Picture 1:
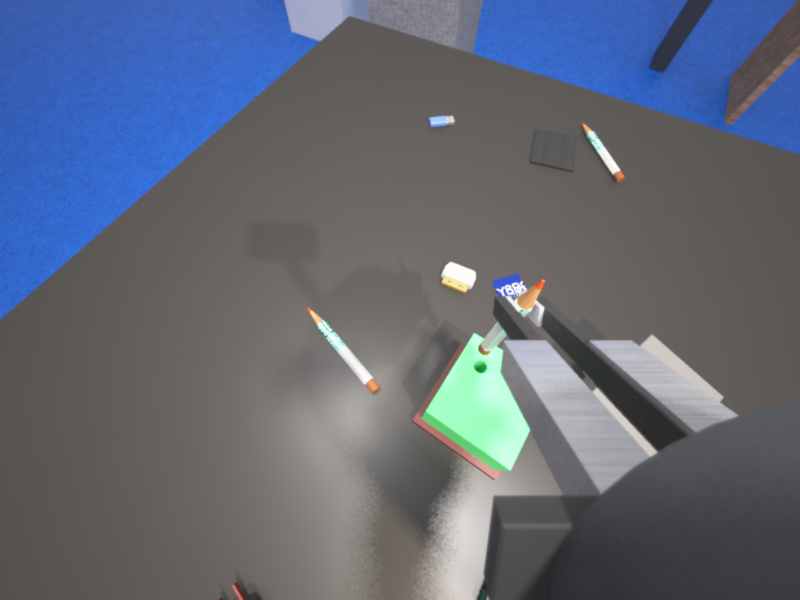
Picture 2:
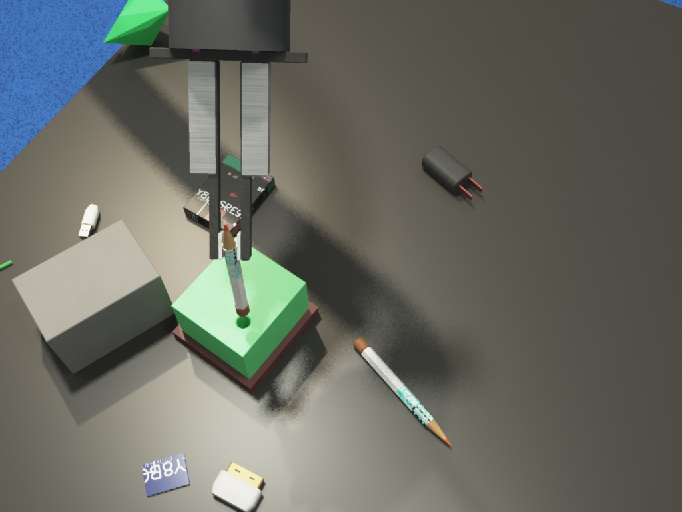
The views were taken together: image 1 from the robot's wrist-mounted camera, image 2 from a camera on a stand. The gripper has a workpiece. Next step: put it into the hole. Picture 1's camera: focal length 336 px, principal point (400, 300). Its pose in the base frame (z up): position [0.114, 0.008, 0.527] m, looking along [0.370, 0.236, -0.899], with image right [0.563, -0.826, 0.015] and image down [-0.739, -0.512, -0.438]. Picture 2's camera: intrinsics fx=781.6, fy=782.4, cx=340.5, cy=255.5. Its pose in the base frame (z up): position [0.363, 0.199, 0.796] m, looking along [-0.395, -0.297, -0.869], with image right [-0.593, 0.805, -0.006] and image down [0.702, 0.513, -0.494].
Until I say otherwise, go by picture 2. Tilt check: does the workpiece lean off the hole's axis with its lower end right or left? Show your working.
Lower end at (243, 311)
50 mm back along its center line: (235, 275)
If it were straight, that would be at (234, 278)
The difference has a component of 2.1 px right
At about 1.53 px/mm, that's 2.1 / 1.53 = 1.4 mm
Its top leans asin(1.4 / 50) = 2° that way, so its lower end points left
Final answer: Left
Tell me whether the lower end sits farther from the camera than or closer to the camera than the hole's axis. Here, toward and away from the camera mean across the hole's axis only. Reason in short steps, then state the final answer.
Picture 2: lower end at (243, 311), hole at (243, 321)
Picture 1: lower end at (484, 349), hole at (480, 366)
Let g be the gap along the axis, d the offset away from picture 2's camera, and s the offset to the right in picture 2
s ≈ 1.7 mm
In picture 2 it looks 7.2 mm out along the axis: 0.44 g + 0.9 d = 7.2
In picture 1 it looks 11.0 mm out along the axis: 0.35 g - 0.42 d - 0.84 s = 11.0
Solving: g = 28.4 mm, d = -5.9 mm
Final answer: Closer
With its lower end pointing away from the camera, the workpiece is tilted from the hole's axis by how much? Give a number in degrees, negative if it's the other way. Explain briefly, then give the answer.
If it were straight, the workpiece would be seen about 27° from end-on
It's seen about 29° from end-on
Its top leans 29 - 27 = 2° farther from the camera, so its lower end points closer to the camera
Final answer: -2
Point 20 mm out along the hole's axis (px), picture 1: (486, 359)
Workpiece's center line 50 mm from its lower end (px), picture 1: (503, 326)
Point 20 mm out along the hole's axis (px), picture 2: (240, 310)
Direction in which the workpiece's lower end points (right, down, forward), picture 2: [-0.01, 0.53, 0.85]
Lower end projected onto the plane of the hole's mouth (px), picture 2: (247, 328)
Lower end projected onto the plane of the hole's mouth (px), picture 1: (475, 360)
